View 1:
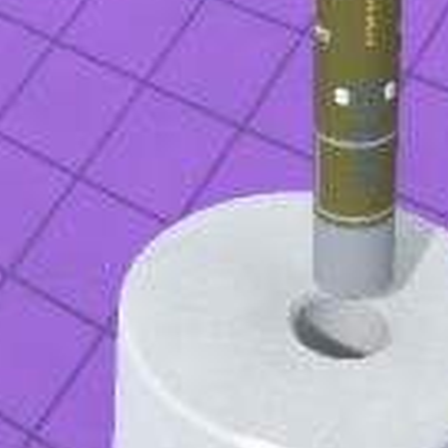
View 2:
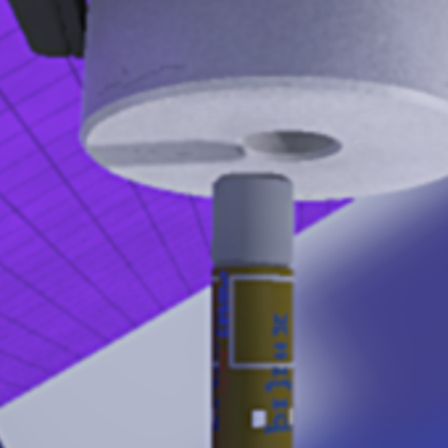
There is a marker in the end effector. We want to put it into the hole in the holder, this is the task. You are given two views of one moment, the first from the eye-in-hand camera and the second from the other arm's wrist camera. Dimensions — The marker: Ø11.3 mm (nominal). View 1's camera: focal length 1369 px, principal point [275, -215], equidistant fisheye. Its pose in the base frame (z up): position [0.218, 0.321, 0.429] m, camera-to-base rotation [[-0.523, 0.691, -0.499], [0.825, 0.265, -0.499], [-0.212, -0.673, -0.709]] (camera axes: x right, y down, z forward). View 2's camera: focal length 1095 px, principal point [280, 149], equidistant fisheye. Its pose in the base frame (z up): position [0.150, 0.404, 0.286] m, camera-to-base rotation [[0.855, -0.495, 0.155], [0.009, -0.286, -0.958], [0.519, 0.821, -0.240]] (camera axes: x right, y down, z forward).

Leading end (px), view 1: [352, 279]
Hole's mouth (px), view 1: [342, 322]
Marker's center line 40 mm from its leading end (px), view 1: [357, 27]
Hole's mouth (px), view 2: [288, 146]
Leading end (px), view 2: [252, 176]
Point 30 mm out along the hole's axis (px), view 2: [287, 364]
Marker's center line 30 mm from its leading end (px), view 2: [251, 394]
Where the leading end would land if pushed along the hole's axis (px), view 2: [253, 150]
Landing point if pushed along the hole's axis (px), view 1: [349, 299]

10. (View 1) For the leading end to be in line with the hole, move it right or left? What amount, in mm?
Left, 0.4 mm

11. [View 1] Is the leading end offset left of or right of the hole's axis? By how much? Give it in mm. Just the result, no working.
Right, 0.4 mm

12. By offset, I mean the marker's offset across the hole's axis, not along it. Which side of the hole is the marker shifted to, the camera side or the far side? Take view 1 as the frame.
The far side, 5.2 mm.

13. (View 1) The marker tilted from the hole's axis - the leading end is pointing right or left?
Right

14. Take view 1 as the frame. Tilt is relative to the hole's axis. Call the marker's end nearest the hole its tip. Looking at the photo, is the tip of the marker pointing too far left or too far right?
It's pointing too far right.

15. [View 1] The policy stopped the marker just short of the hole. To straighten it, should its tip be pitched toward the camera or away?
Its tip should be pitched away from the camera.

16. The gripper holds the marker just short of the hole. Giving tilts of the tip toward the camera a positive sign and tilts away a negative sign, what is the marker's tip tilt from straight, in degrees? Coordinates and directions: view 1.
+3°
